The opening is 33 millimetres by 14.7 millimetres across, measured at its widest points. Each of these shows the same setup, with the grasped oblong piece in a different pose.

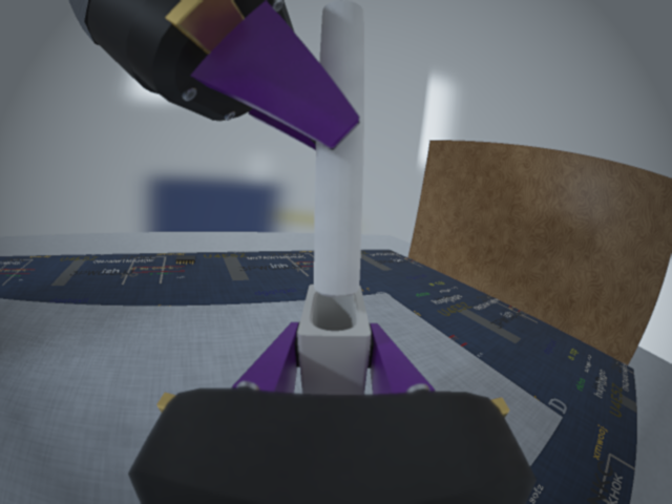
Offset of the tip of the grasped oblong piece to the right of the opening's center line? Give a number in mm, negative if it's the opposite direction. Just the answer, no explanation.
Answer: +0.6
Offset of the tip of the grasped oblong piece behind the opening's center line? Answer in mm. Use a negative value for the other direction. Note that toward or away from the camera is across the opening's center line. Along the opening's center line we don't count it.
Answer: +2.3
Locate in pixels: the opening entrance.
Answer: [334, 305]

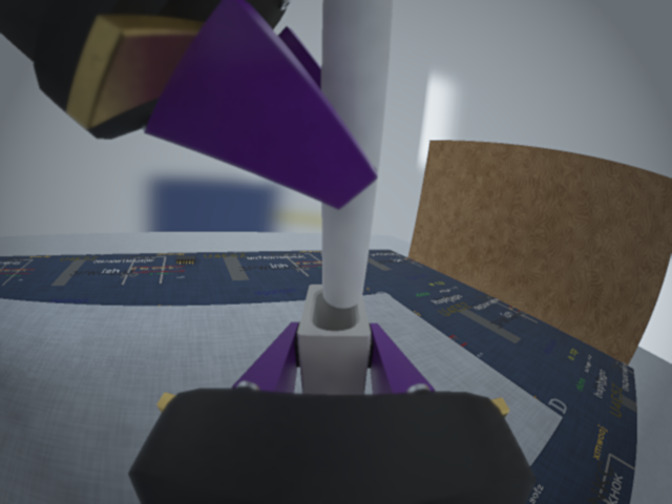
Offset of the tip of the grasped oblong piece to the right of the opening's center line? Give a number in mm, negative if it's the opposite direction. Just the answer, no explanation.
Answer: +2.7
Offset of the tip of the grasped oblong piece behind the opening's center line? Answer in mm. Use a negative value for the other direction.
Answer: +11.5
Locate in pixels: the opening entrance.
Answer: [334, 305]

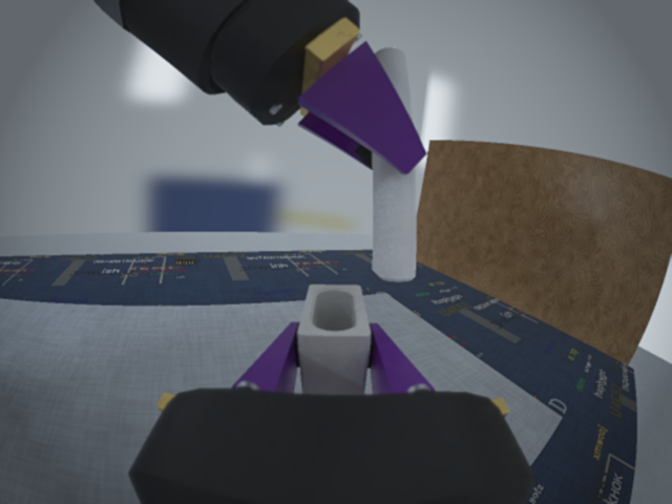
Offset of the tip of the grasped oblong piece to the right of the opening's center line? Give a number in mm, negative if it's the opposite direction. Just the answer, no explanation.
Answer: +21.7
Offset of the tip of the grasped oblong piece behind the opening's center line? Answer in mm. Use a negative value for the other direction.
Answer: +21.2
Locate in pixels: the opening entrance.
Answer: [334, 305]

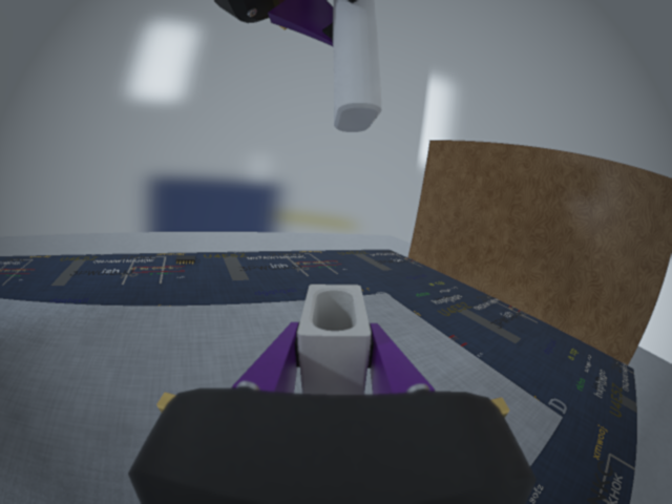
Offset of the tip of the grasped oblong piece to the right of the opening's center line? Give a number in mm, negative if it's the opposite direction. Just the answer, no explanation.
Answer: +6.2
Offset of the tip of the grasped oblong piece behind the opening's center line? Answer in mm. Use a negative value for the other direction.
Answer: +10.1
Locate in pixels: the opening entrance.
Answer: [334, 305]

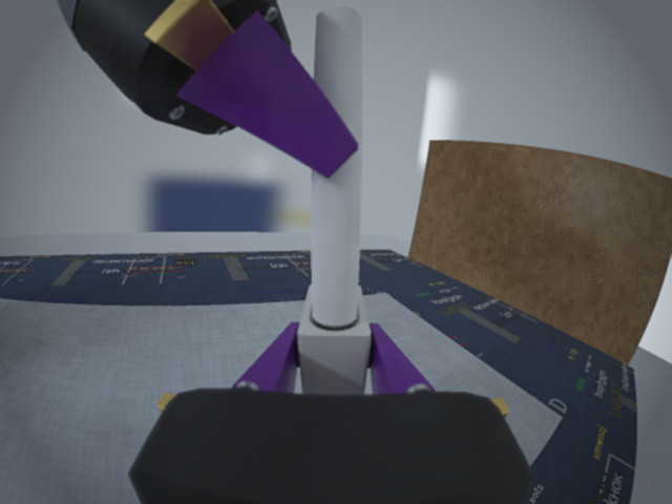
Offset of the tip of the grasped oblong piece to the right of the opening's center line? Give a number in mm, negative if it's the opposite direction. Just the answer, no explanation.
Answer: 0.0
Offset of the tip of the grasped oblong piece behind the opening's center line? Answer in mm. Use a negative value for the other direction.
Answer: 0.0
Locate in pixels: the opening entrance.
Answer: [334, 305]

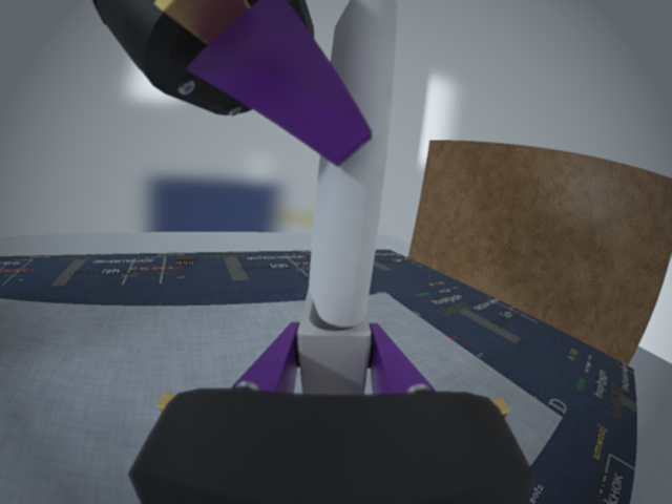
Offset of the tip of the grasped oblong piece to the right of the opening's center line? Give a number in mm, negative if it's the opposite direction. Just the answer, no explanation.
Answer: -0.2
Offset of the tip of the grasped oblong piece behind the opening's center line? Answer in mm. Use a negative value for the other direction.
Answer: -4.6
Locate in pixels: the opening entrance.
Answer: [334, 305]
